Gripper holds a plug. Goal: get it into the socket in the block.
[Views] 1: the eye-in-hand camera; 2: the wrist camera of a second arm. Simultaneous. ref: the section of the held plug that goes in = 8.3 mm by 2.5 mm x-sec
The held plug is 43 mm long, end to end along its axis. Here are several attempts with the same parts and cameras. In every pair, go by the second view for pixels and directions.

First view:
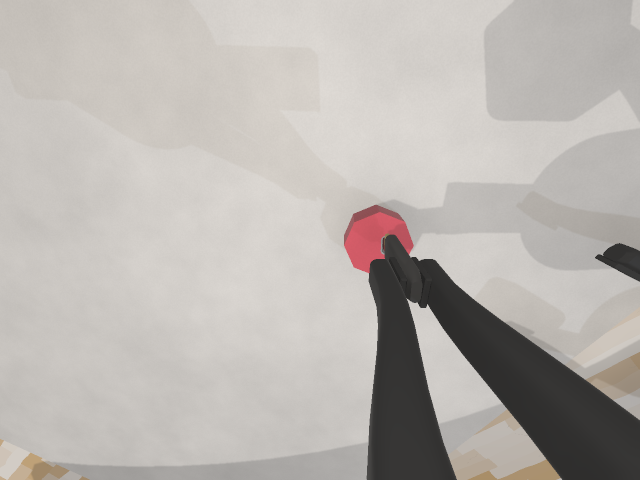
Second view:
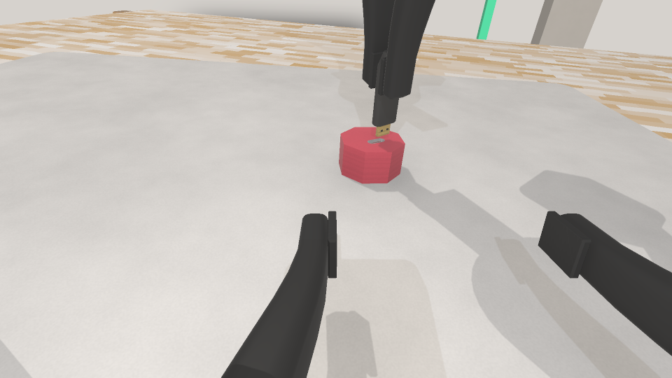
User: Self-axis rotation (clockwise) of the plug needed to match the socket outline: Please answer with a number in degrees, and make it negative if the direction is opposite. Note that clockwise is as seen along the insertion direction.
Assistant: +1
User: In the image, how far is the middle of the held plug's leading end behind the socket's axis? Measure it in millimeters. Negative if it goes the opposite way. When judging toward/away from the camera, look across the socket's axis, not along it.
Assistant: +1.9
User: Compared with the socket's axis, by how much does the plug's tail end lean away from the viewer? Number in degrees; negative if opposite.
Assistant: -7
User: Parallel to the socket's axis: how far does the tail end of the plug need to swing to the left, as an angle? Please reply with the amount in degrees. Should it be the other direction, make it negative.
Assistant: -1
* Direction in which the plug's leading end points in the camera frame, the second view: [-0.01, 0.78, 0.63]

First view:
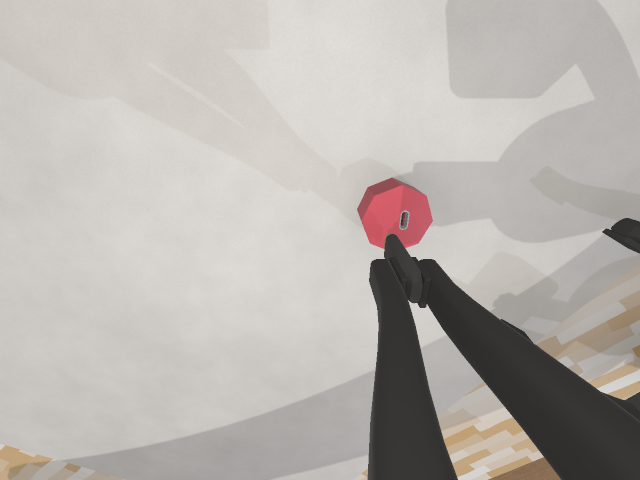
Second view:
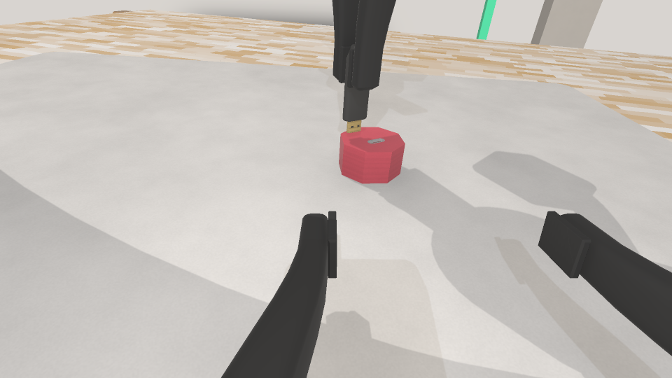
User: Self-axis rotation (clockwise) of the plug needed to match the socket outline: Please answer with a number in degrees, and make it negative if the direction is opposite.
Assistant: 0
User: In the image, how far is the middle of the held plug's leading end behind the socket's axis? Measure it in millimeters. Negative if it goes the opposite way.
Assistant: +1.4
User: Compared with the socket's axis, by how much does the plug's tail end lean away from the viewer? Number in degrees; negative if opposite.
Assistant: 0
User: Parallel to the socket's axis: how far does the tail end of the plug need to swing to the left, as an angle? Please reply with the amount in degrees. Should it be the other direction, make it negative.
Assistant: 0
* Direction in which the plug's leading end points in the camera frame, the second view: [-0.04, 0.85, 0.53]

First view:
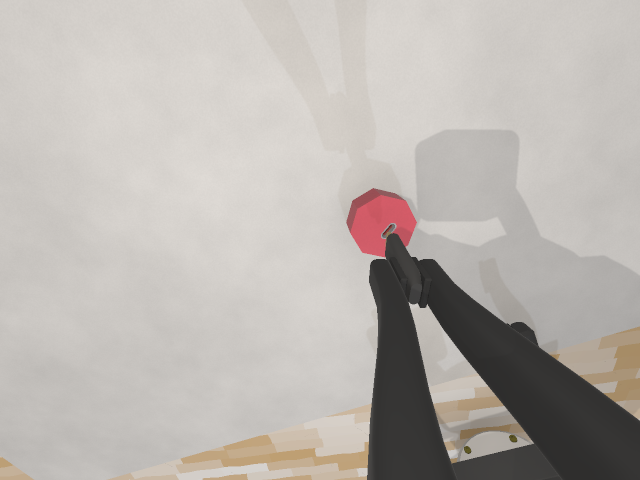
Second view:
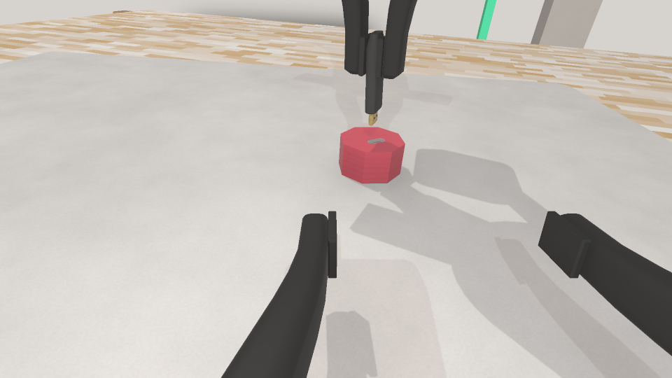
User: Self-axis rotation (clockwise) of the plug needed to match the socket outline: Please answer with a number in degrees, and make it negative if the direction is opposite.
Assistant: +36
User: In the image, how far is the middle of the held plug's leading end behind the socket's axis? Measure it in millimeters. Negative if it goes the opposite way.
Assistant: +0.2
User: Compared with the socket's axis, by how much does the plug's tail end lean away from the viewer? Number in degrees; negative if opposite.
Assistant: -3
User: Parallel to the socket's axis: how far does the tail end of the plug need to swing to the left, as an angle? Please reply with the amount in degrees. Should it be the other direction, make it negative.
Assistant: -4
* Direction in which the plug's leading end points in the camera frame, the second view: [0.03, 0.82, 0.57]

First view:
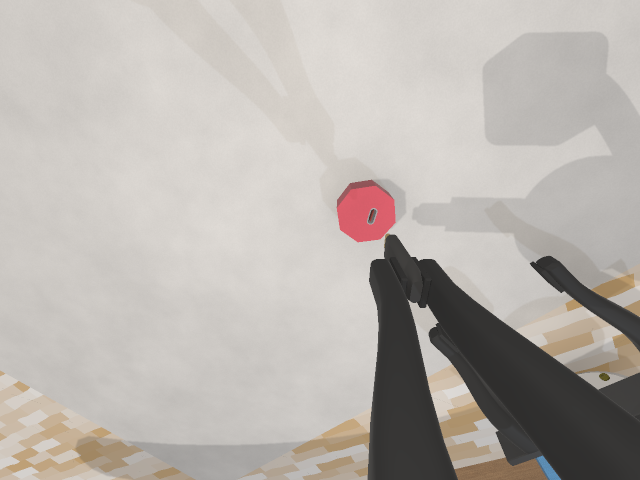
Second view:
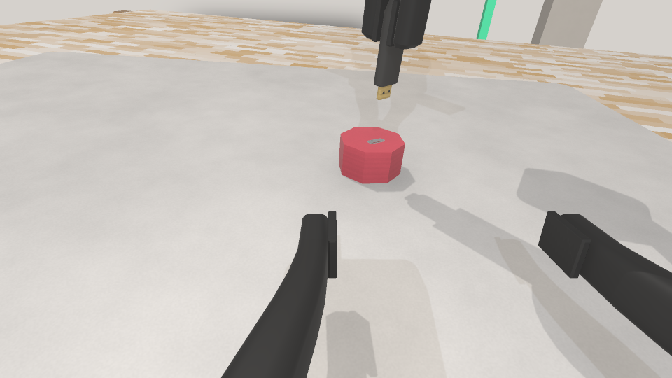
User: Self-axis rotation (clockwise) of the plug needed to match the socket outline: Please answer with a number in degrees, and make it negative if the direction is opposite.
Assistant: +13
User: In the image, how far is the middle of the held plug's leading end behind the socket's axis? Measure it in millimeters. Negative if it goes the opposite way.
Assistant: -6.4
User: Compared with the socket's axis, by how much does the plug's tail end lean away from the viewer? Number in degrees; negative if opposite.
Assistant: -3
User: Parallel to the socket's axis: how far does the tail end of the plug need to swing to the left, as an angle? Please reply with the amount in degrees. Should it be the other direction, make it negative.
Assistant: +3
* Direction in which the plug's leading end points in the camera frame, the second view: [-0.08, 0.81, 0.58]

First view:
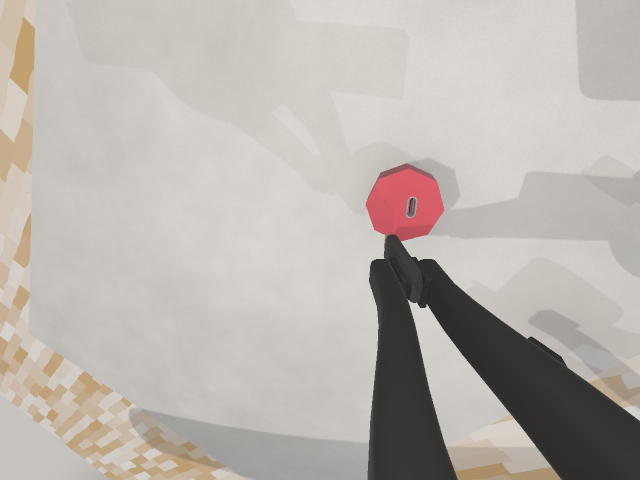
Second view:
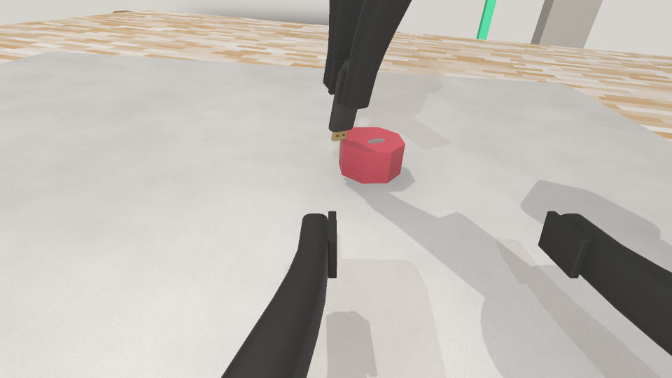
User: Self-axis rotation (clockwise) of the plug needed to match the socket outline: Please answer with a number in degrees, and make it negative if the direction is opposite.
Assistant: -1
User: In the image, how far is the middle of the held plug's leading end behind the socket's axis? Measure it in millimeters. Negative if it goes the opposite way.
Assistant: -2.3
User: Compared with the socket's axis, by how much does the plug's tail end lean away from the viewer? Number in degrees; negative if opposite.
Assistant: -12
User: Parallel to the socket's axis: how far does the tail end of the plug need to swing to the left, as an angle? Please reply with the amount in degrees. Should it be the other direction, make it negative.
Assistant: +8
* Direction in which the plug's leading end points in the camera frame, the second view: [-0.16, 0.70, 0.70]

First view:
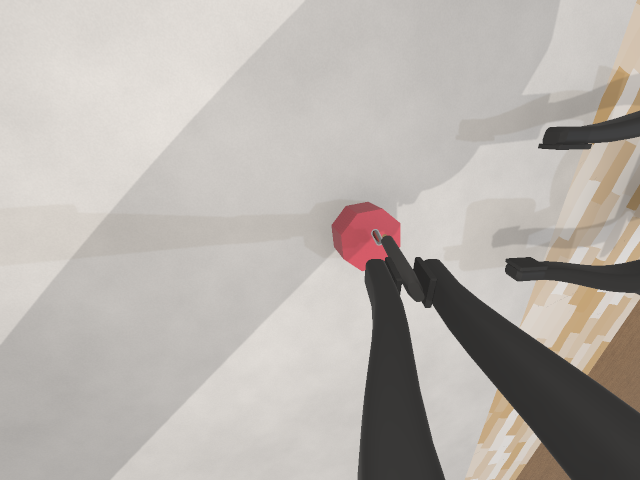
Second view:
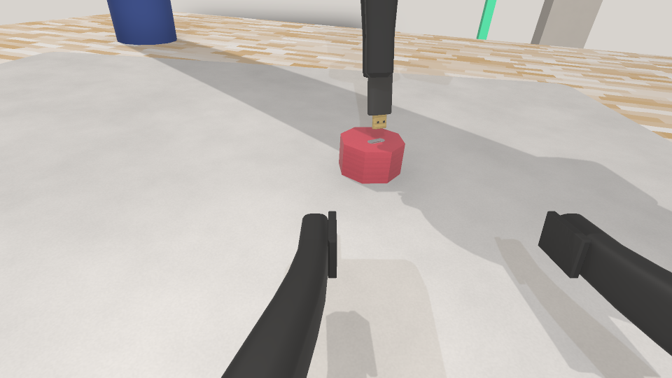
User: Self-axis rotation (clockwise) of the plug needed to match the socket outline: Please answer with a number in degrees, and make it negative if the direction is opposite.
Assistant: +1
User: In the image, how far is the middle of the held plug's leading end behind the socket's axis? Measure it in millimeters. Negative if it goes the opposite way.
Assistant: -1.4
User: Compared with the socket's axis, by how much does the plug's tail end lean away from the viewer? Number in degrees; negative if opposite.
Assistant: +13
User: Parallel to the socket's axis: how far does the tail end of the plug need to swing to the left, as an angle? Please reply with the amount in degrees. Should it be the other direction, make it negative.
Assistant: -6
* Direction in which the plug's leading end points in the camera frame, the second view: [0.02, 0.95, 0.32]
